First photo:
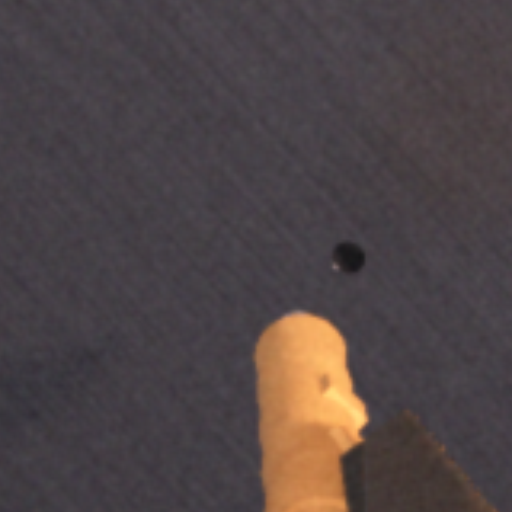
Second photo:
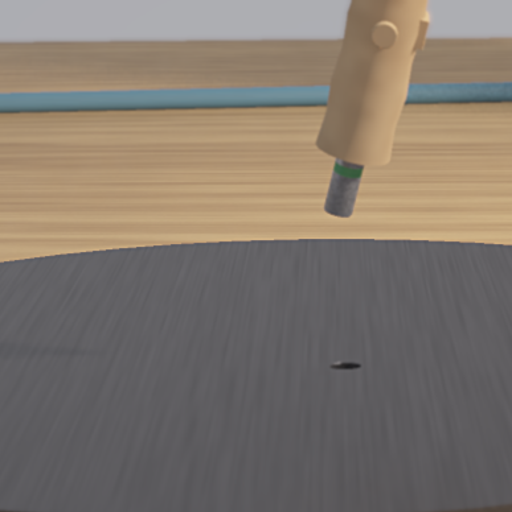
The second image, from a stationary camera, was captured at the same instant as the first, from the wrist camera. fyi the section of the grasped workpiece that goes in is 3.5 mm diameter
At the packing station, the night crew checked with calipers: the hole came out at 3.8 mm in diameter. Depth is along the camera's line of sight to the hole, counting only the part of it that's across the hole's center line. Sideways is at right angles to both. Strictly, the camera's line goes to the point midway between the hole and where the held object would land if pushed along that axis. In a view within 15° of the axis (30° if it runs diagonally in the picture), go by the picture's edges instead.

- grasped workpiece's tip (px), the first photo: (296, 325)
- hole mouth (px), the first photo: (348, 258)
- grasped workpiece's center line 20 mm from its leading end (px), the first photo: (306, 411)
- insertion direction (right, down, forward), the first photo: [0.26, -0.32, 0.91]
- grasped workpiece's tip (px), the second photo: (337, 212)
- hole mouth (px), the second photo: (345, 365)
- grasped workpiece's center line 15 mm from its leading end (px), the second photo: (366, 94)
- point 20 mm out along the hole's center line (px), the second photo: (342, 203)
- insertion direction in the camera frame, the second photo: [0.02, 0.97, 0.24]
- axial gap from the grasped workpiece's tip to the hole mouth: 18.7 mm
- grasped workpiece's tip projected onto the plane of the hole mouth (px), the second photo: (340, 364)
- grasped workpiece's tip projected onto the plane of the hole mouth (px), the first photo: (338, 254)
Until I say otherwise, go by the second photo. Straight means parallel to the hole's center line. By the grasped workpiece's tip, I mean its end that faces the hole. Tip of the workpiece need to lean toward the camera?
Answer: Yes
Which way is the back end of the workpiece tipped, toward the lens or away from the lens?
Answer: Toward the lens
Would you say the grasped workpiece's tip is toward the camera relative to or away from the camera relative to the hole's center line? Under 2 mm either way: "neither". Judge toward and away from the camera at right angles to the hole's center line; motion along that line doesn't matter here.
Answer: neither
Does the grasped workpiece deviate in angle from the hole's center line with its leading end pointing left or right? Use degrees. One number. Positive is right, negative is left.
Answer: -14
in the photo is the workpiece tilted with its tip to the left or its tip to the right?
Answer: left
